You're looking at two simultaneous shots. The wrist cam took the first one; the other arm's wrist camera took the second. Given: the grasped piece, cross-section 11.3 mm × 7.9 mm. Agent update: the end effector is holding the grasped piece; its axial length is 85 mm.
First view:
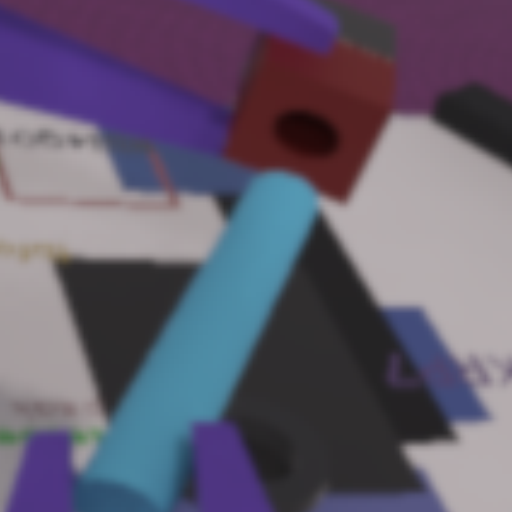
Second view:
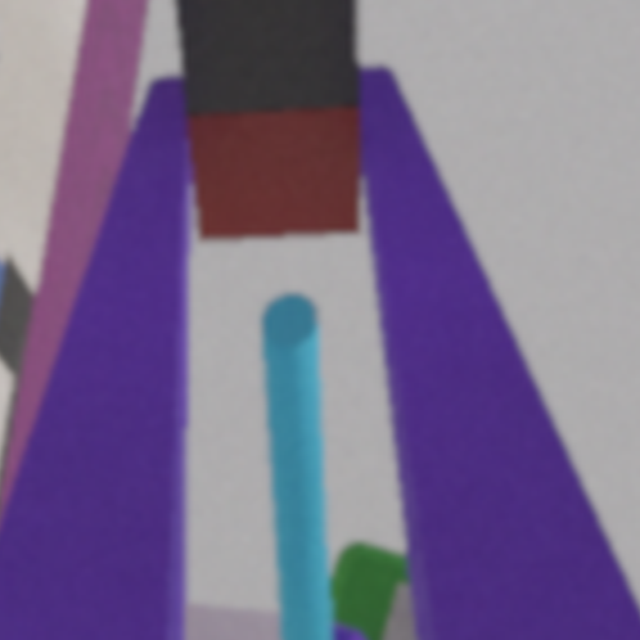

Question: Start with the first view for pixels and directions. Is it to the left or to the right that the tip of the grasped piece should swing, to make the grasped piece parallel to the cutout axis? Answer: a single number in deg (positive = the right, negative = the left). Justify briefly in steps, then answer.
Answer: Tip at (283, 197)
50 mm back along its center line: (200, 355)
If it were straight, that would be at (256, 380)
The difference has a component of 59.5 px to the left
At about 7.9 px/mm, that's 59.5 / 7.9 = 7.5 mm
Its rear end leans asin(7.5 / 50) = 9° that way, so its tip points to the right
=> -9
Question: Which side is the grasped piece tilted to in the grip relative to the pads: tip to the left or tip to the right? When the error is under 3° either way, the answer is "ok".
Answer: right
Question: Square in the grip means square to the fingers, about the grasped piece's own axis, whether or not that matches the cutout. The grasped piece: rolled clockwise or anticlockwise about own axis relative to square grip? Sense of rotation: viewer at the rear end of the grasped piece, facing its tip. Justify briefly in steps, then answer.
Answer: Across its tip, its midline runs from (249, 186) to (318, 207)
Square in the fingers, that would run from (248, 194) to (319, 200)
So it's rolled about 13° clockwise
=> clockwise
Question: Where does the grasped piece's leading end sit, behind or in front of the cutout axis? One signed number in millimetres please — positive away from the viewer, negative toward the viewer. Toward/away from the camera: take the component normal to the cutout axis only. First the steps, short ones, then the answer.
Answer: The first view: tip at (283, 197), cutout at (306, 134)
The second view: tip at (289, 319), cutout at (275, 171)
Let g be the gap along the axis, d the offset away from the first view's camera, and s the offset to the right in the first view
s ≈ -2.2 mm
In the first view it looks 9.9 mm out along the axis: 0.44 g + 0.9 d + 0.01 s = 9.9
In the second view it looks 20.2 mm out along the axis: 0.72 g - 0.19 d - 0.67 s = 20.2
Solving: g = 25.6 mm, d = -1.5 mm
=> -1.5
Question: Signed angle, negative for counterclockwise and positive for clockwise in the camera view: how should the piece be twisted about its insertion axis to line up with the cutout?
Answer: 10°
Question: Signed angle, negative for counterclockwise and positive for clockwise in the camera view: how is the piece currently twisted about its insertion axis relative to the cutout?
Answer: -10°
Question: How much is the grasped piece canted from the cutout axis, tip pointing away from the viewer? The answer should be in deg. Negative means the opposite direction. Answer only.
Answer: 3
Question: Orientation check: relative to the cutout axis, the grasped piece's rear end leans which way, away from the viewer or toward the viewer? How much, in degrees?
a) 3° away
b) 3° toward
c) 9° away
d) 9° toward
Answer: b
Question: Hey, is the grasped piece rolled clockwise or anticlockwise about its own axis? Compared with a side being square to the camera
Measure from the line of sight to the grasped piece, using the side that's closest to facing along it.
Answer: anticlockwise
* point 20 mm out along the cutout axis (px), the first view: (299, 189)
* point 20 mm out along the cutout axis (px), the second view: (281, 277)
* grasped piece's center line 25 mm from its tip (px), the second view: (296, 453)
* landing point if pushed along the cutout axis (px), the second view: (282, 184)
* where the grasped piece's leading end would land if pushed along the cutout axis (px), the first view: (294, 125)
